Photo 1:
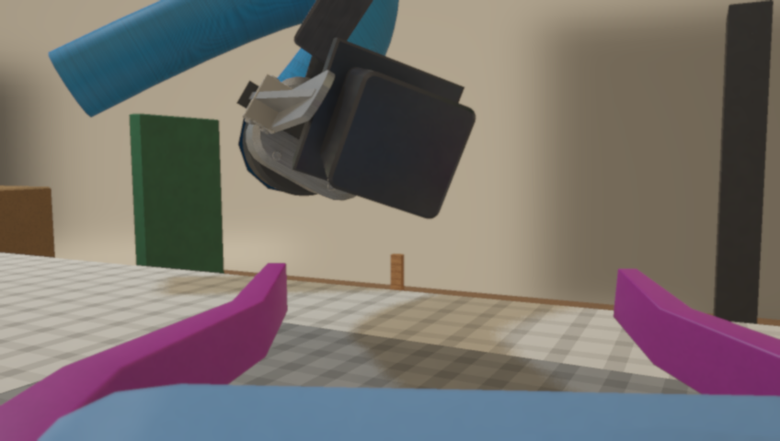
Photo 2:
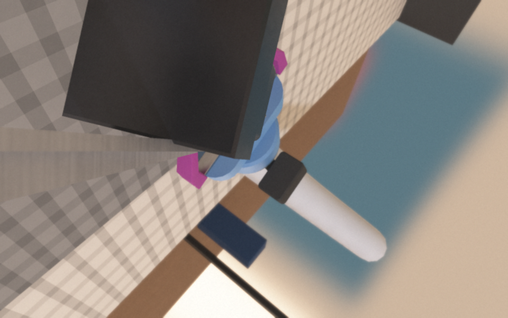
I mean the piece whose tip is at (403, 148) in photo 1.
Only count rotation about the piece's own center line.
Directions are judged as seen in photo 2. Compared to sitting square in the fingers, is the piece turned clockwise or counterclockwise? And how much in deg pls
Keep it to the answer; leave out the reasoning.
Clockwise, 12 deg
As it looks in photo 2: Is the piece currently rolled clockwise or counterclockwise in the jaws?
Clockwise
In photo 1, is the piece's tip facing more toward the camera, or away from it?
Toward
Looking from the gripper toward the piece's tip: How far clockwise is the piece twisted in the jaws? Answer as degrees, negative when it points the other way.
12
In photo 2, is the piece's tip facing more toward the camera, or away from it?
Away
